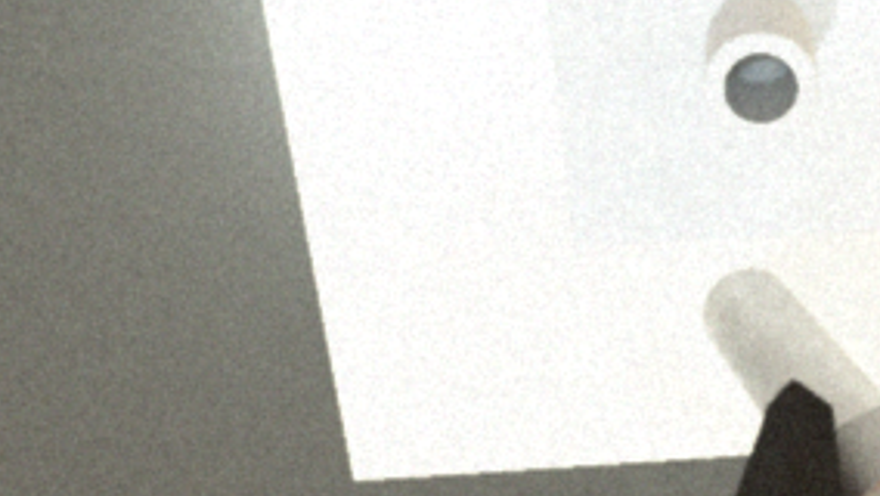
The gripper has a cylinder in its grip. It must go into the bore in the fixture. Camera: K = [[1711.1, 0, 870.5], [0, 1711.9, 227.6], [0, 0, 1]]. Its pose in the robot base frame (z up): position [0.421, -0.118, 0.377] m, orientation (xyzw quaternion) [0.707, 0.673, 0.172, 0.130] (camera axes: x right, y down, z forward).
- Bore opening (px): x=761, y=88
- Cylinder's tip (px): x=747, y=312
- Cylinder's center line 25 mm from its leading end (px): x=789, y=365
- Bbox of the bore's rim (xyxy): [723, 52, 798, 124]
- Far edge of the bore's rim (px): x=761, y=124
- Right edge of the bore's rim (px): x=799, y=88
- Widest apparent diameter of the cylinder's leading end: 93 px
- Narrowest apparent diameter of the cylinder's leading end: 86 px
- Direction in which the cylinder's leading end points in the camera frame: [-0.30, -0.25, 0.92]
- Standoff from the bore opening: 89.1 mm
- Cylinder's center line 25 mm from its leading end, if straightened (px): x=748, y=395
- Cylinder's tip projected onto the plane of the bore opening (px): x=746, y=106
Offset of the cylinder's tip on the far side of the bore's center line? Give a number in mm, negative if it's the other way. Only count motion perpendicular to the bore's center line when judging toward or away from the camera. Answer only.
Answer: 3.6
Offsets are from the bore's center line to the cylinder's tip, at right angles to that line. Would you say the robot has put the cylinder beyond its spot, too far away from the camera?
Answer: Yes
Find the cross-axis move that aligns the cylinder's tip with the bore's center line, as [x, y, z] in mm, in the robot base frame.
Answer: [-3.5, 3.0, 0.0]
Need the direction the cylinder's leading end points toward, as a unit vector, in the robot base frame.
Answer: [0.15, -0.24, -0.96]
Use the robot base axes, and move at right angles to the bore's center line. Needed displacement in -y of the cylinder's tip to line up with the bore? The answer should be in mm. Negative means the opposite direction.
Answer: -3.0
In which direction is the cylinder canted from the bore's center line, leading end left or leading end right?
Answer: Left
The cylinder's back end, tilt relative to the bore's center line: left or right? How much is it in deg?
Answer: 13° right
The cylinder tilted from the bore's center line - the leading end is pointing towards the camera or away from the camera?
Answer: Away
